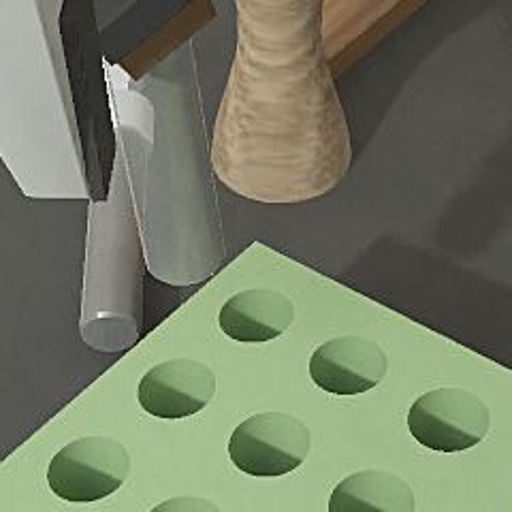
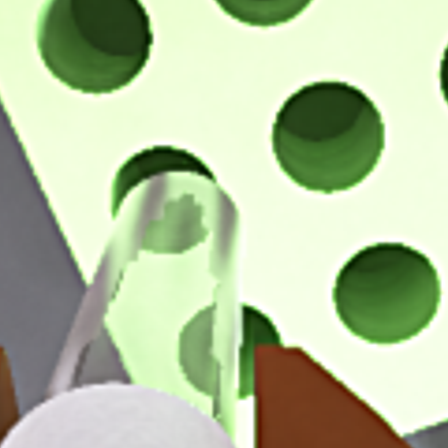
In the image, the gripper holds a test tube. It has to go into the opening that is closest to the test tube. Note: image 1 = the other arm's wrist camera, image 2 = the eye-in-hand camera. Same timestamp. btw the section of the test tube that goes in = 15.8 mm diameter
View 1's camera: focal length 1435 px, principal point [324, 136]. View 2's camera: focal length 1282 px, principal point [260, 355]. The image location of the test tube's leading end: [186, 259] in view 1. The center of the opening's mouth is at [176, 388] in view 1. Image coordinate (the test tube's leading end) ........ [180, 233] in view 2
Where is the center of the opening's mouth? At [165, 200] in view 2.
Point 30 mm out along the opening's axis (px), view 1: [156, 288]
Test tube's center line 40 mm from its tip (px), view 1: [156, 98]
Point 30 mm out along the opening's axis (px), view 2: [149, 259]
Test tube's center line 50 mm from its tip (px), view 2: [145, 393]
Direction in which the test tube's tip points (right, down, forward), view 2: [0.00, -0.36, 0.93]
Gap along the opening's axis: 38.5 mm
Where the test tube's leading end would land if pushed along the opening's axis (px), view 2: [195, 162]
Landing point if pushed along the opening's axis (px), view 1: [210, 390]

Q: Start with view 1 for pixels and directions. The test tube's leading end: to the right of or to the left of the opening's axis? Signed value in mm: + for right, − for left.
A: 7.0

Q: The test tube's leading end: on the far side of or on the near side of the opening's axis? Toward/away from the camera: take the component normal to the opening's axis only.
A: Near side

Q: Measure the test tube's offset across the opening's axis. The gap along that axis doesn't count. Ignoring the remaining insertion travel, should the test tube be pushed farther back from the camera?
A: Yes.

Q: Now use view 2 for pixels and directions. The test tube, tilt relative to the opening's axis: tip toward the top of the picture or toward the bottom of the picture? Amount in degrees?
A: 0°
